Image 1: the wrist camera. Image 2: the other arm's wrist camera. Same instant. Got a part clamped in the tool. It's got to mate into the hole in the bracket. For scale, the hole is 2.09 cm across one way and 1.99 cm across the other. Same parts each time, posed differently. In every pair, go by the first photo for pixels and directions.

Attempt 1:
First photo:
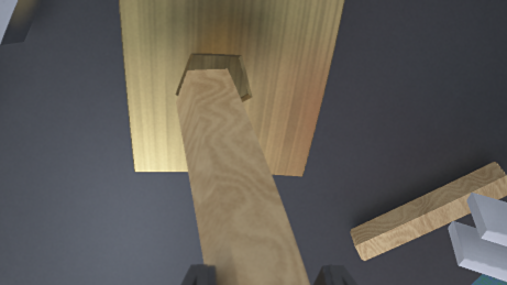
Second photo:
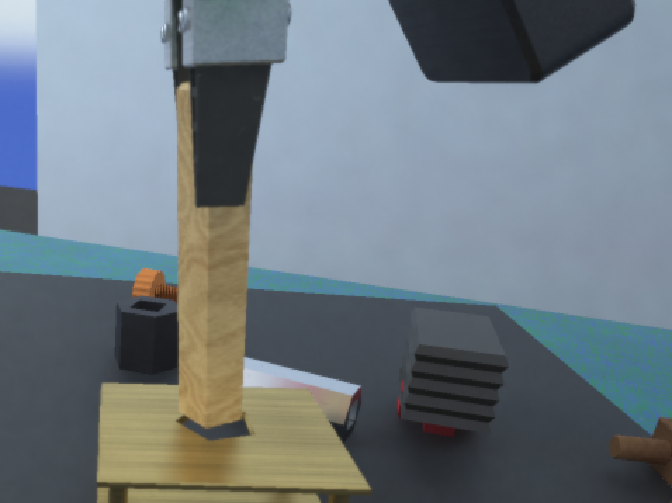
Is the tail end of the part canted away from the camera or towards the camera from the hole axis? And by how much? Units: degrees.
6° away

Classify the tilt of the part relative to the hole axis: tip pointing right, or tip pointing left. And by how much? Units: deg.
7° left

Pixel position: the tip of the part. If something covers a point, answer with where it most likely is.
(206, 90)

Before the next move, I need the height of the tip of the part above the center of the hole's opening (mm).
1.6

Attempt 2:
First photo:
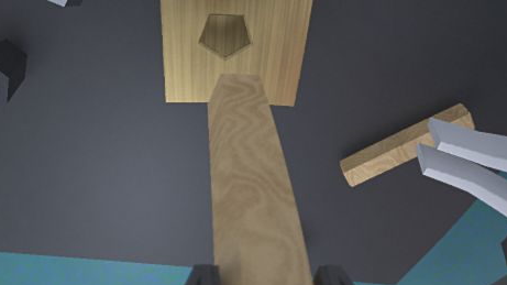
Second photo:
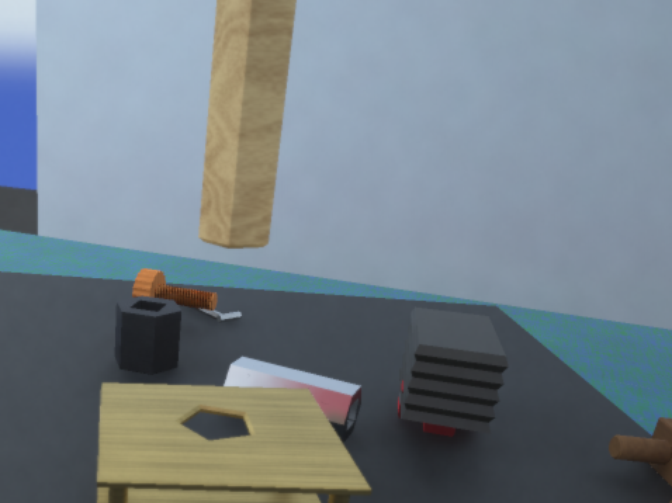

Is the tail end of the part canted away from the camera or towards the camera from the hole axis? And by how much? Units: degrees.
0°

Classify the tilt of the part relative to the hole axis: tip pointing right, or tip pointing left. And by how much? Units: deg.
0°

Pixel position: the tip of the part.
(238, 94)

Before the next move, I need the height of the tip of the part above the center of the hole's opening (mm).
52.5

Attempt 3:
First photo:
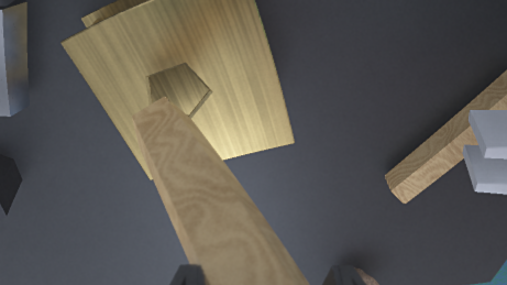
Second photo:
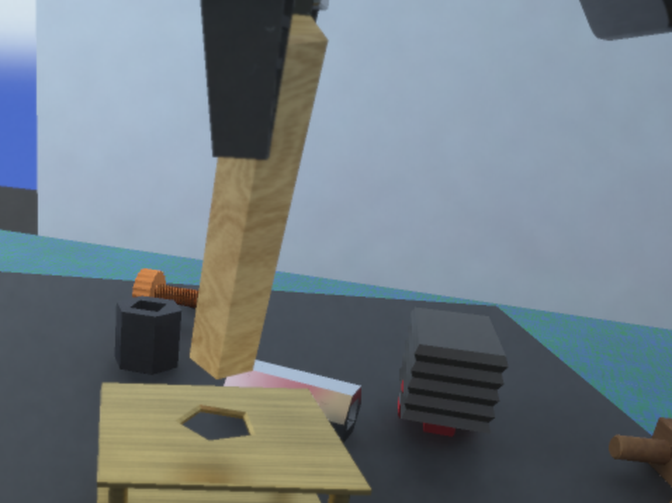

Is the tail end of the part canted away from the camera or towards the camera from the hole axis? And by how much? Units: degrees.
11° towards

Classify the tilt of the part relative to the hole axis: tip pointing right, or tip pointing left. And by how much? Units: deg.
18° left

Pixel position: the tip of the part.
(159, 123)

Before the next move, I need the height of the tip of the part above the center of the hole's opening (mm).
17.5

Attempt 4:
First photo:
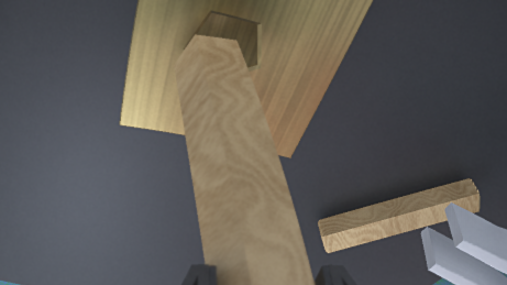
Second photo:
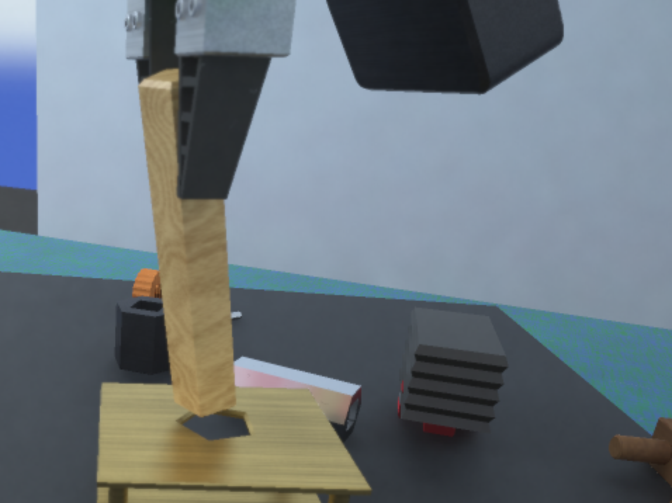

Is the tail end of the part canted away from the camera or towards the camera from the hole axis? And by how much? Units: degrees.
13° away

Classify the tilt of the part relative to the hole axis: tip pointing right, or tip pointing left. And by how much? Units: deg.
6° left

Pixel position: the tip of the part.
(208, 57)

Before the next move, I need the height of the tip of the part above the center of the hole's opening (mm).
4.5

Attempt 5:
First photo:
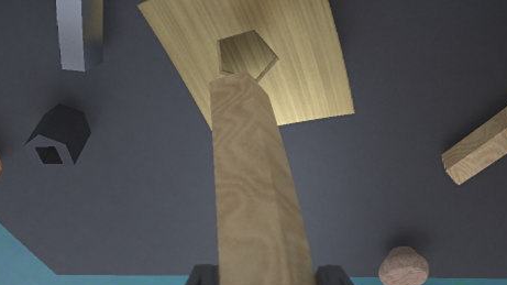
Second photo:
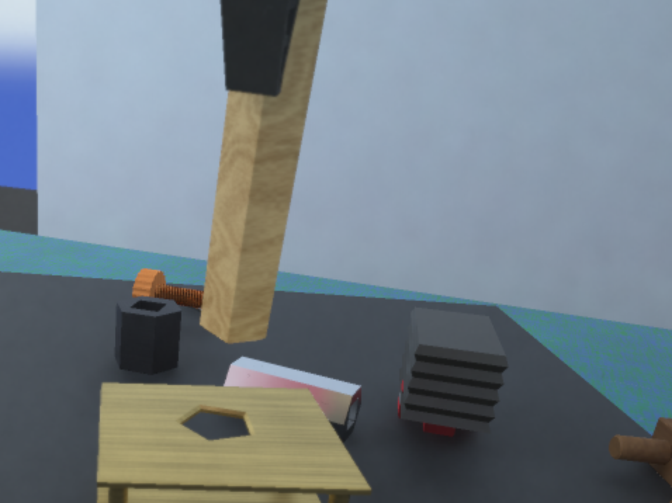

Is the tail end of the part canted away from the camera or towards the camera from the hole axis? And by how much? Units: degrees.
6° towards

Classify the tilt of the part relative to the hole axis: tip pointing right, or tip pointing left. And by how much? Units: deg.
9° left

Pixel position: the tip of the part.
(236, 94)

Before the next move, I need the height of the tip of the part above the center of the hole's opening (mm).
28.4
